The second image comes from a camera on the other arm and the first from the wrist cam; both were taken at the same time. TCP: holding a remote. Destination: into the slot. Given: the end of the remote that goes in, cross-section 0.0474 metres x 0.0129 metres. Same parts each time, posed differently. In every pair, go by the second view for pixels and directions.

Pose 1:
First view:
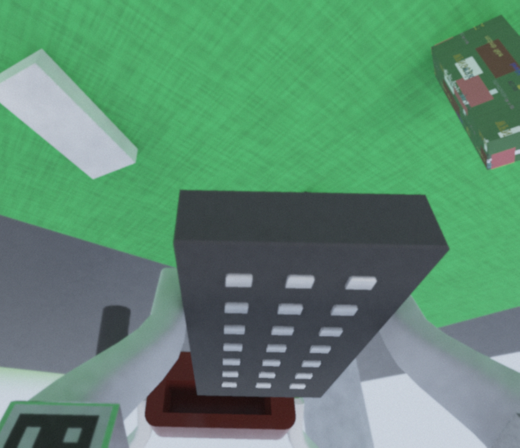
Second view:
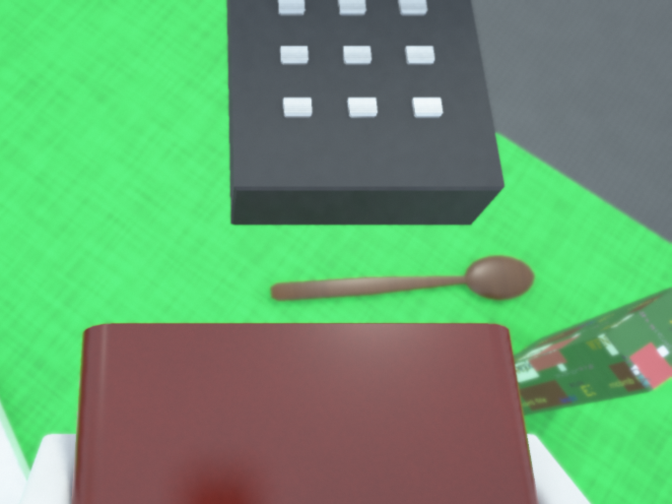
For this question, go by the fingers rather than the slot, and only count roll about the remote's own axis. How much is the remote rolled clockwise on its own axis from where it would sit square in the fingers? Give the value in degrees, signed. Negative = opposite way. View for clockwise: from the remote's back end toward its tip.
0.0
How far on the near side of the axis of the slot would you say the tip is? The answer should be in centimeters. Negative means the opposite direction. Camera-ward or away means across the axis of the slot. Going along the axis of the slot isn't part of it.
-0.40
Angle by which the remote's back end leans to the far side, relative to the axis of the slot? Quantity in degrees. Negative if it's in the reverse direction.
0.0
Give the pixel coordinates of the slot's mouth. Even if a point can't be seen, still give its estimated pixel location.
(279, 348)
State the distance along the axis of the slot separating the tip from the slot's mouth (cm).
2.74 cm

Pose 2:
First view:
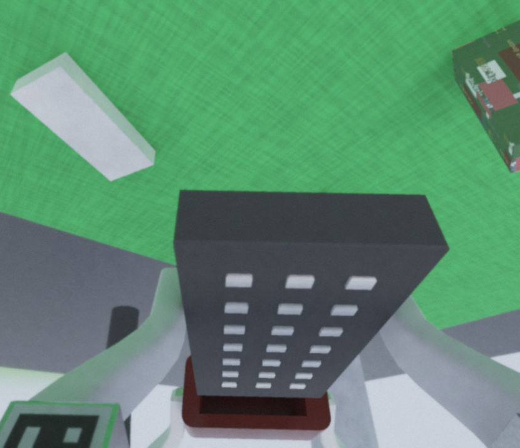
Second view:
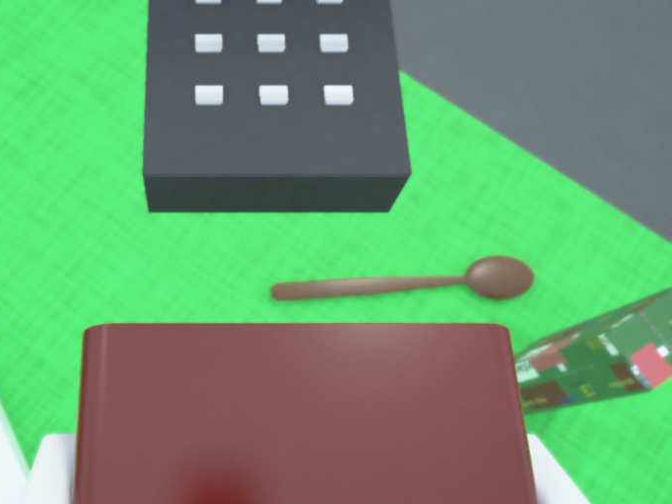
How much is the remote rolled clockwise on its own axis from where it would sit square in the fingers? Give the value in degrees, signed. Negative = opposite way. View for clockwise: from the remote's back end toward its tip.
0.0
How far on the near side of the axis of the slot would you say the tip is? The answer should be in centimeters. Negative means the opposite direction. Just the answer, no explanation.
0.00
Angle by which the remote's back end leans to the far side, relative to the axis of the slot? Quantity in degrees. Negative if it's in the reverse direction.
0.0
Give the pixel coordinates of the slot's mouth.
(279, 348)
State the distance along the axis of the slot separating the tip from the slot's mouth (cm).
2.97 cm
